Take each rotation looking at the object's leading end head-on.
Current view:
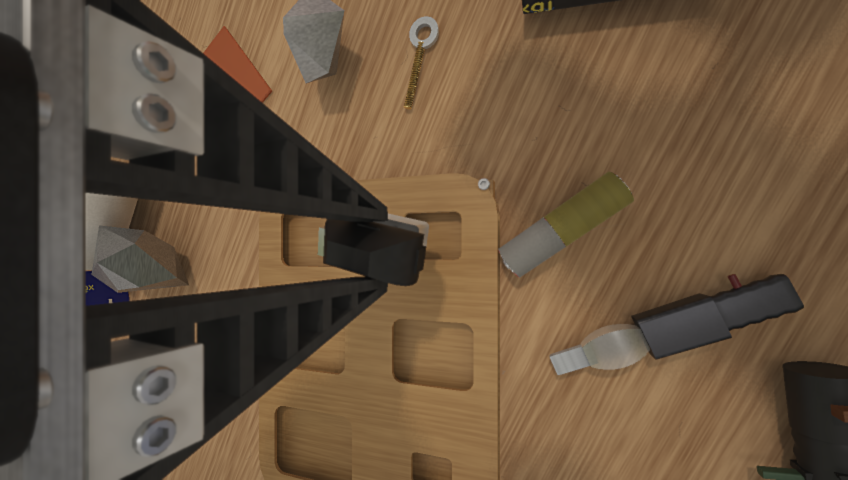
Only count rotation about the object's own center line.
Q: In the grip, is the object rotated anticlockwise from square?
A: Yes

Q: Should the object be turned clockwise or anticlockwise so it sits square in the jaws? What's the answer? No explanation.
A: Clockwise
